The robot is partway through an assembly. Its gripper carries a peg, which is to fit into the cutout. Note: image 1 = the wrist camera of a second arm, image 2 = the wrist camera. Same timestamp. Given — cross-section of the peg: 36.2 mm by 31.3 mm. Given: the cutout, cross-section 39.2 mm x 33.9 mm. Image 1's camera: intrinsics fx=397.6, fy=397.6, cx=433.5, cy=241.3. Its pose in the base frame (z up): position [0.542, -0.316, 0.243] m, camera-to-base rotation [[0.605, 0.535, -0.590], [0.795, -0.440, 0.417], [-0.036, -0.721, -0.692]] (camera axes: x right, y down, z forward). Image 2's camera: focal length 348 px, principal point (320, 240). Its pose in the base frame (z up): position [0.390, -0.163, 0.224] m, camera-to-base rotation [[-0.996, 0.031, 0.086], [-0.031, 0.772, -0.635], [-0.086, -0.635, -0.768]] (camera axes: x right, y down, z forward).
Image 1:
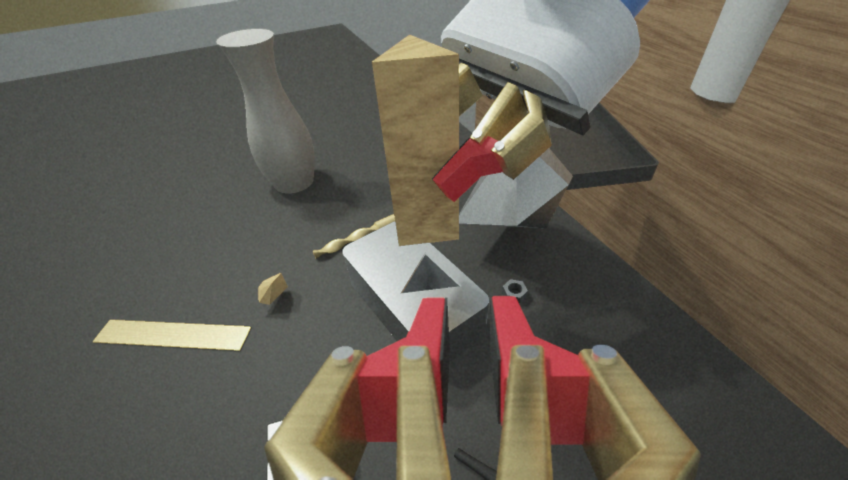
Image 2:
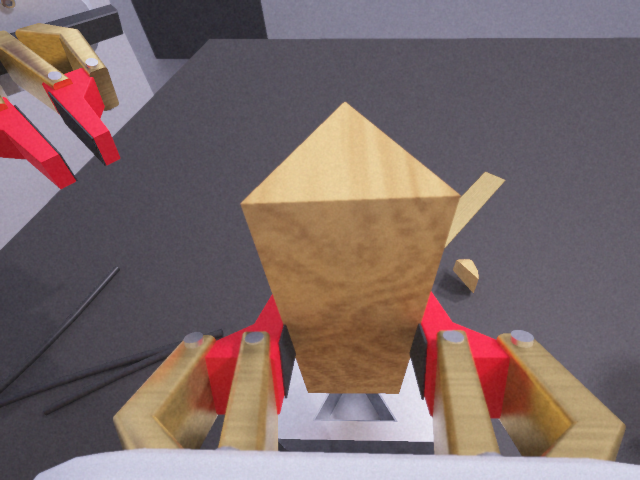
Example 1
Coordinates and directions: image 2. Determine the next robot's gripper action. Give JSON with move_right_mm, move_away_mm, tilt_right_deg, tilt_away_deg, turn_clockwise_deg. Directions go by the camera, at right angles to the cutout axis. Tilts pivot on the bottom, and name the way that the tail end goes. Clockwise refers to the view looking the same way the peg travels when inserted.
{"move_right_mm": 0.2, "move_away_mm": 0.6, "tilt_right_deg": 0, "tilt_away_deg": 0, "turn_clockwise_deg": 0}
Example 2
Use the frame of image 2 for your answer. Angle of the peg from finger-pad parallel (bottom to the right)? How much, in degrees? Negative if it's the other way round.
0.0
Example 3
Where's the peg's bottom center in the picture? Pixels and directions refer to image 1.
(426, 231)
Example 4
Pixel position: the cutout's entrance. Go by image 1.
(429, 276)
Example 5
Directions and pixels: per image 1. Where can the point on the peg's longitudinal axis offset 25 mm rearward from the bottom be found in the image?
(424, 199)
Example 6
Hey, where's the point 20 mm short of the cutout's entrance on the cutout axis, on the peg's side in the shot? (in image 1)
(427, 256)
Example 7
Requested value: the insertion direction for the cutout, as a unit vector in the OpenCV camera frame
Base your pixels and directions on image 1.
[0.04, 0.72, 0.69]
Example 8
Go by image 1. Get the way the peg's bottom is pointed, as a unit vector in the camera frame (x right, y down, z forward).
[0.04, 0.72, 0.69]
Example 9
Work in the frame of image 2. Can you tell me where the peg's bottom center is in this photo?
(352, 367)
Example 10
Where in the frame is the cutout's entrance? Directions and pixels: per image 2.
(353, 395)
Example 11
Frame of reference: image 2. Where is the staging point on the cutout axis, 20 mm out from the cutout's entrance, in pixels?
(353, 382)
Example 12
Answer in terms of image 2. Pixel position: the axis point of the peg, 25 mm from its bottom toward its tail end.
(351, 342)
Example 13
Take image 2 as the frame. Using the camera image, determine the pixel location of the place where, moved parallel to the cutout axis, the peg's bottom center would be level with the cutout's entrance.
(353, 396)
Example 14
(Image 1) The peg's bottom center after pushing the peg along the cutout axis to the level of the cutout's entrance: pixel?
(429, 276)
